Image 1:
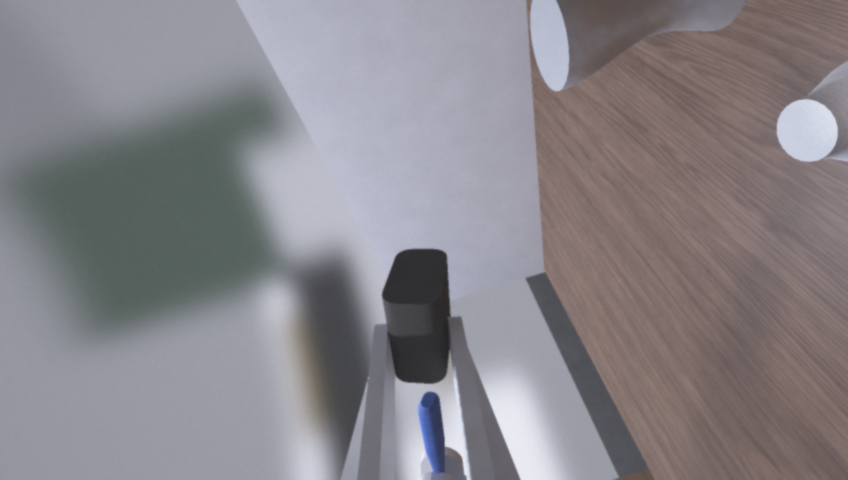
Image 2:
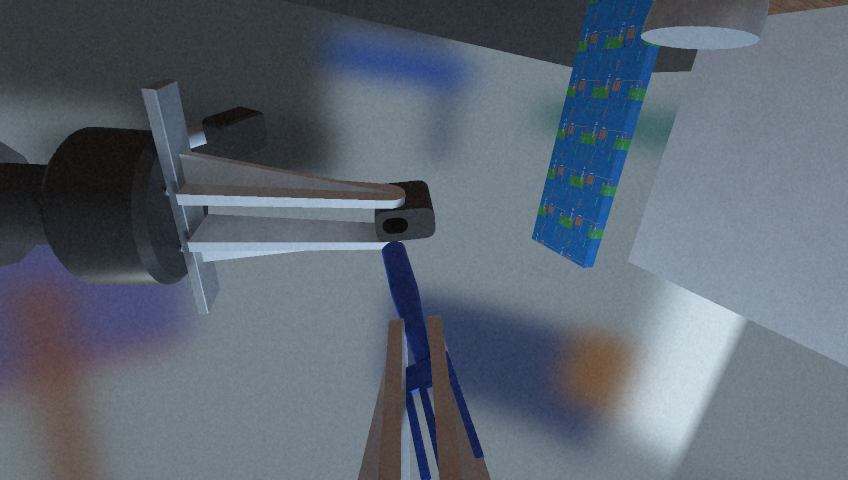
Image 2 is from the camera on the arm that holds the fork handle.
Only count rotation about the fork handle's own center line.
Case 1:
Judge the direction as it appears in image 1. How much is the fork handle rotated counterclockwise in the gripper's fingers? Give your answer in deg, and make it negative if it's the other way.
-14.3
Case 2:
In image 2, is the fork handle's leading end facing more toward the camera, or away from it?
Away
